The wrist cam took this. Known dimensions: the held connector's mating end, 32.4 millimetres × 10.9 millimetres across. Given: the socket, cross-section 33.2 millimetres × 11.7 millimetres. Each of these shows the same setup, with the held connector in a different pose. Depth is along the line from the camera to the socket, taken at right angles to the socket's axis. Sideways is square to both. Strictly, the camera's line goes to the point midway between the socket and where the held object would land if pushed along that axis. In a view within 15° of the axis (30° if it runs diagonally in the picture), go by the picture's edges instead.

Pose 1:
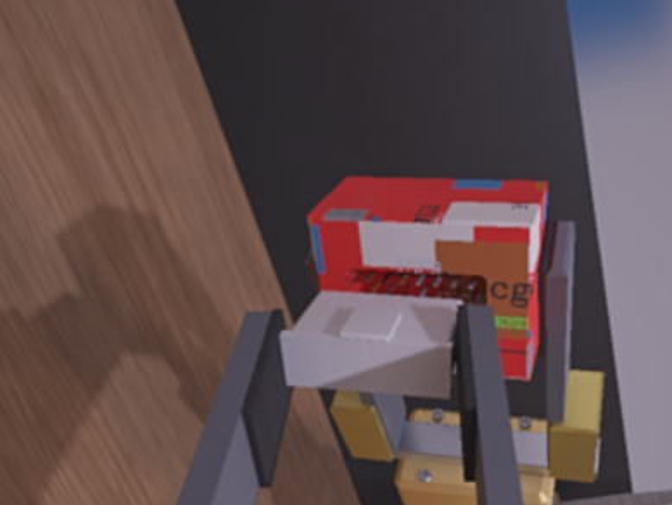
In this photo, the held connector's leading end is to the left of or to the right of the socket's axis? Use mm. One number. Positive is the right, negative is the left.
-2.6
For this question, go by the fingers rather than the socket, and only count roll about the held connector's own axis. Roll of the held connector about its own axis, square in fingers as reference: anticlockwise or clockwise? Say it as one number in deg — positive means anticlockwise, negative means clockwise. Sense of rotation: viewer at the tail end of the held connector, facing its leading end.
-1
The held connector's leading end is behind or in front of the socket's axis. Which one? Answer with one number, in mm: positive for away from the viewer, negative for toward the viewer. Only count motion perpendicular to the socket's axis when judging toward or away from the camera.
3.1
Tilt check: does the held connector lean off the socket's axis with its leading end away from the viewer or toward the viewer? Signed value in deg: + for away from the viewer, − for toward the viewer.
5
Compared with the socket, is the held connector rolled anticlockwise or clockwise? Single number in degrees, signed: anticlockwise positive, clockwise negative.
-2
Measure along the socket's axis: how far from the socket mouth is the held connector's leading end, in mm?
8.9 mm

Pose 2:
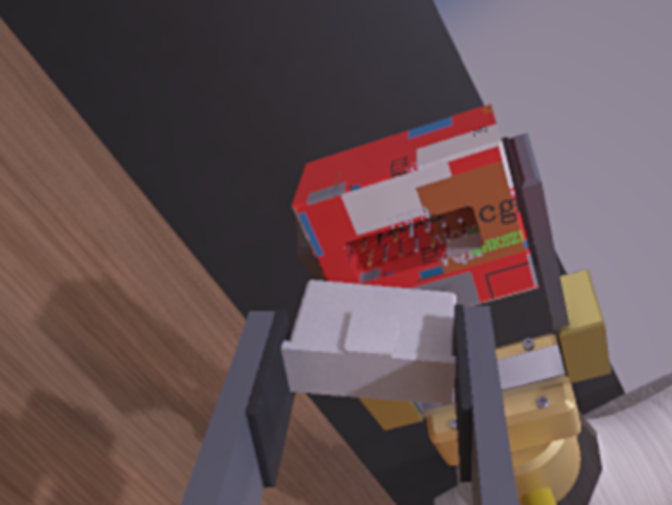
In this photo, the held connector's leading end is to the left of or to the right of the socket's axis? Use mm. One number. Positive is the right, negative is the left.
-6.8
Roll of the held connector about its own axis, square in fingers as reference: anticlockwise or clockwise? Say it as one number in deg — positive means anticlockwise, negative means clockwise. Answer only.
-5
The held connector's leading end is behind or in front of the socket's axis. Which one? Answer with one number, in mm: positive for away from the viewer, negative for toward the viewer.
3.7
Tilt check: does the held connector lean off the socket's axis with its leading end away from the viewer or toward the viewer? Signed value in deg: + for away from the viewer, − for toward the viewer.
-6
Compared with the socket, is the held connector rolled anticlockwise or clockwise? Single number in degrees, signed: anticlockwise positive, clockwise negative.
-21
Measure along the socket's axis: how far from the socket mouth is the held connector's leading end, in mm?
23.6 mm

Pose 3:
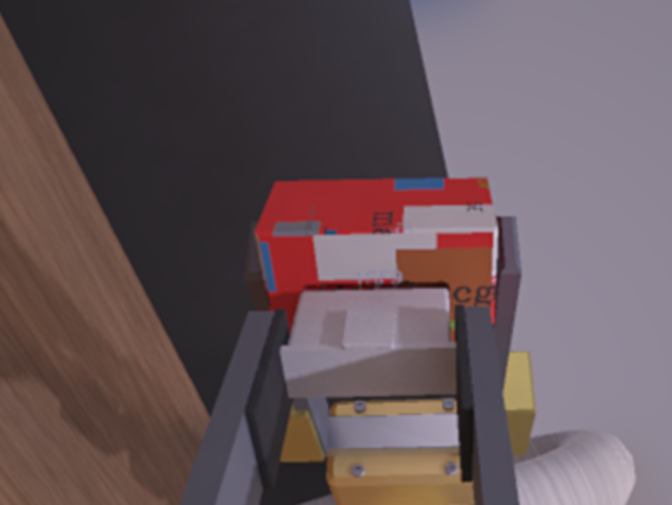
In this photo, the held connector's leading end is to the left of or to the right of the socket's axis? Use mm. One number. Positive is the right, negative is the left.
0.0
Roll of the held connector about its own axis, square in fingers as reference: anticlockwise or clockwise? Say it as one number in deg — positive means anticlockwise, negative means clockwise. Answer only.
0
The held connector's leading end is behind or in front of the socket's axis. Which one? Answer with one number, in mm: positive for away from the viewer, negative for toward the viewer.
0.0
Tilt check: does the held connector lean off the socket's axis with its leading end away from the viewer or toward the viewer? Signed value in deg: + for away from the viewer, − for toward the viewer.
0
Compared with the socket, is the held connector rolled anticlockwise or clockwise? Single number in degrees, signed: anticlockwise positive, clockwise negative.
0
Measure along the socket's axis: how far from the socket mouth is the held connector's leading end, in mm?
2.2 mm

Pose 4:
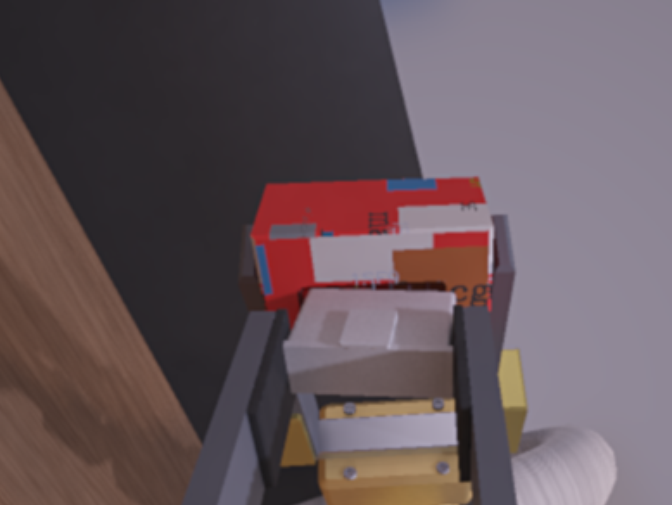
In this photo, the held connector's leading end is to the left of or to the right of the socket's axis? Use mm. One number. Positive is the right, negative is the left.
2.2
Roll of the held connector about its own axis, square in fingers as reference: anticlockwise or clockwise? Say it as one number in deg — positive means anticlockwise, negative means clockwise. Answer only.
0
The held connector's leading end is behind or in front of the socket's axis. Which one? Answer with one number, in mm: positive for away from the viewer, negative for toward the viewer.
-0.3
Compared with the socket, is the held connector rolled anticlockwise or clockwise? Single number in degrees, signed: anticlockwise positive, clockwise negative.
0
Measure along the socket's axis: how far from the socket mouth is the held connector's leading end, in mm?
2.4 mm
